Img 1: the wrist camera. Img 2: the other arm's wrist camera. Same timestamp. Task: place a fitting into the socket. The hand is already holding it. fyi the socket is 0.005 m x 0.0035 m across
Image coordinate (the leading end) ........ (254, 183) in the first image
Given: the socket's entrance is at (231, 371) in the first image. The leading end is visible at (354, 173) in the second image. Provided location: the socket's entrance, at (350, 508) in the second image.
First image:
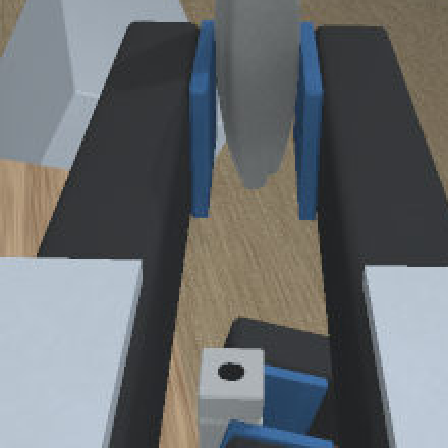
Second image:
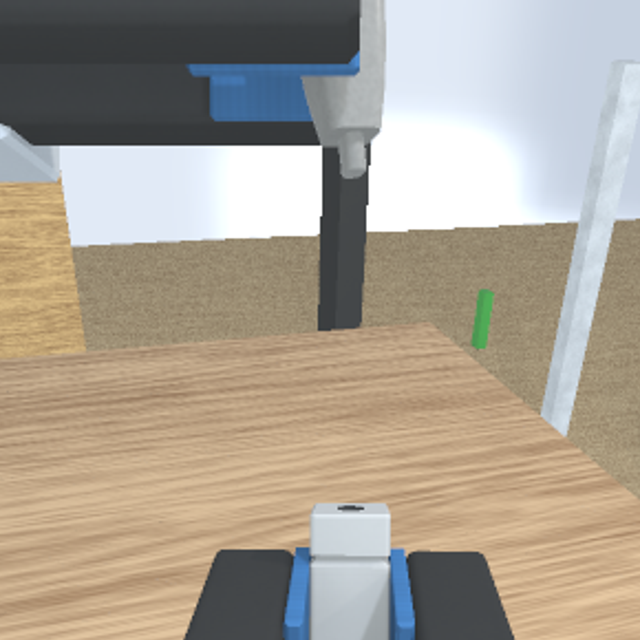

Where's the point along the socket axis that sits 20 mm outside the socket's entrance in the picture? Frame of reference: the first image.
(231, 295)

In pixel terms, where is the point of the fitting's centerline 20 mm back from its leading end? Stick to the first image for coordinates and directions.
(256, 91)

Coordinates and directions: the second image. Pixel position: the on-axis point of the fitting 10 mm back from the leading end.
(346, 96)

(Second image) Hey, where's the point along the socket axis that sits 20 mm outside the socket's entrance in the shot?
(351, 369)

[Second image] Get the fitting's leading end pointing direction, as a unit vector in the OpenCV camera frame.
[0.11, 0.99, 0.09]

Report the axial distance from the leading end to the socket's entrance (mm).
46 mm

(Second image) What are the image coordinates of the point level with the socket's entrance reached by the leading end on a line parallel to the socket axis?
(351, 511)

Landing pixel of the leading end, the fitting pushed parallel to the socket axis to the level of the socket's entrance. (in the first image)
(251, 371)

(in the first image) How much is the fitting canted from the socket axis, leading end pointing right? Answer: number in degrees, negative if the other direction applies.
0

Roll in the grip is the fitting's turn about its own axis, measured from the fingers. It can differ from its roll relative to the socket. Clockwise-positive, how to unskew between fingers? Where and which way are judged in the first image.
+21°

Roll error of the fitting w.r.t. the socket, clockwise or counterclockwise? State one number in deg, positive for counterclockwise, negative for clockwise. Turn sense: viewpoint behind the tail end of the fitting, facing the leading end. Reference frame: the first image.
+21

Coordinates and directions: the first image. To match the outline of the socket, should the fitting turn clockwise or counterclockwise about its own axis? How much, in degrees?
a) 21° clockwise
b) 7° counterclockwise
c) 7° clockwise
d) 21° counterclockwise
a

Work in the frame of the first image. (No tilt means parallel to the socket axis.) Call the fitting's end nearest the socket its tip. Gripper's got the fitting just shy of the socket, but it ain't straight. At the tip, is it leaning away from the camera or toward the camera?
Away

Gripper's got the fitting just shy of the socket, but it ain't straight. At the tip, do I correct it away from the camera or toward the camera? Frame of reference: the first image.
Toward
